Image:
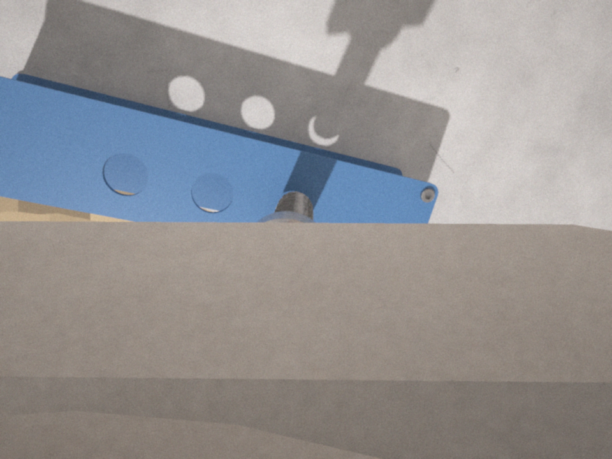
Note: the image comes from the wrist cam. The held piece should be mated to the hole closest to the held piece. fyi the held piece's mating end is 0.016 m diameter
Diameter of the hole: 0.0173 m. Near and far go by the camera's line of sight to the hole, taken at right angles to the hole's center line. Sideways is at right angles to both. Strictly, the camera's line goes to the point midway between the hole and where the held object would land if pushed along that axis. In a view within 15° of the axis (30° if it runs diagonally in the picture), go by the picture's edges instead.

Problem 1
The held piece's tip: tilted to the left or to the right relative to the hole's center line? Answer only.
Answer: Right
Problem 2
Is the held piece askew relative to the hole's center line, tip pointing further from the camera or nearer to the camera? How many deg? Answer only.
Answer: 7.2° further
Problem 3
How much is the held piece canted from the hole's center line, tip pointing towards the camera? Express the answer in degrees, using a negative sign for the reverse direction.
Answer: -7.2
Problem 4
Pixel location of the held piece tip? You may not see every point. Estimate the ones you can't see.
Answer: (294, 209)
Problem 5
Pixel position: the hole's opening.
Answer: (291, 210)
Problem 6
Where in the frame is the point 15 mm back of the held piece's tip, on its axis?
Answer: (293, 216)
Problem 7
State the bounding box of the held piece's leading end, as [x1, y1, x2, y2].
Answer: [278, 192, 311, 225]
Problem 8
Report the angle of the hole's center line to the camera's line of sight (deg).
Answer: 16.7
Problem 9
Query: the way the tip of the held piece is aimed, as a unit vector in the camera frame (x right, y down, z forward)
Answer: [0.01, -0.26, 0.96]
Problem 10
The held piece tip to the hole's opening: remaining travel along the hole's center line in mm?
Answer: 1 mm
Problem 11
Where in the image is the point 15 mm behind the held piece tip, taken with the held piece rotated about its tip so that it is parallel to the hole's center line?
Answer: (299, 218)
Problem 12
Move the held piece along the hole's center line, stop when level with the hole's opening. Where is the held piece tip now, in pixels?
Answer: (294, 208)
